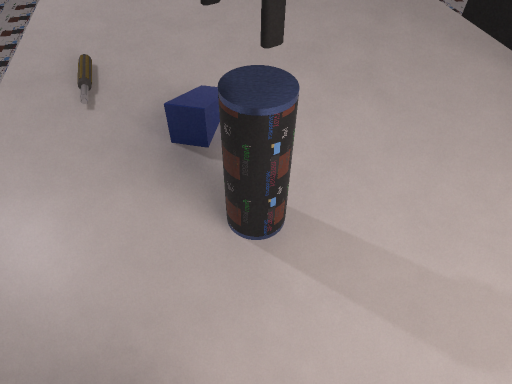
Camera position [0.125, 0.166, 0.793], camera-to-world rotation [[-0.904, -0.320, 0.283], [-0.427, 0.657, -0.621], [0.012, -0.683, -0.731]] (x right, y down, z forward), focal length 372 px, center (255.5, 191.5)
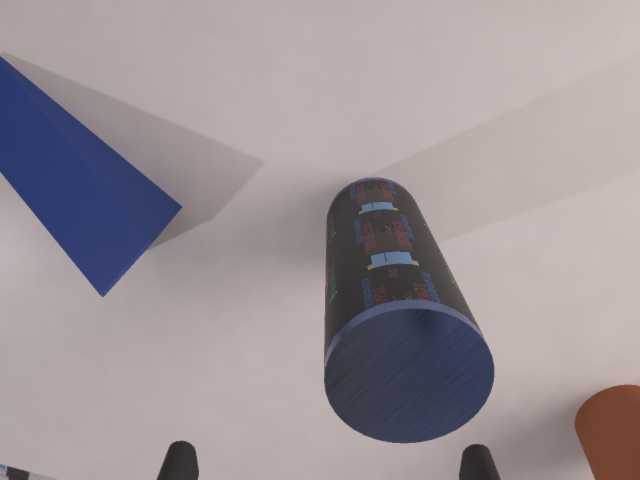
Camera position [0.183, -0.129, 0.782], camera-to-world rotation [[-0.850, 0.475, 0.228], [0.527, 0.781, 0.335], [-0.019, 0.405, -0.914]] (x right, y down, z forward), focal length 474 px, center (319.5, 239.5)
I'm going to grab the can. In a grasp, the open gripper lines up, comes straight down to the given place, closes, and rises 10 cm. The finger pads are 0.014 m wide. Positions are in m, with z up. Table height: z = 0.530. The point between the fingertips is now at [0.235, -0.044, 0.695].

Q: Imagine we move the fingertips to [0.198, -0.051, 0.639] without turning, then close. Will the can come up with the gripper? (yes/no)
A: no

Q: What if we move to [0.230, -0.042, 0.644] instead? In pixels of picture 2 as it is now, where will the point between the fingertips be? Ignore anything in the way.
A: [342, 338]

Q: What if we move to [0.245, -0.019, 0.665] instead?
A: [342, 441]

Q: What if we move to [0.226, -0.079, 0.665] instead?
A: [289, 281]
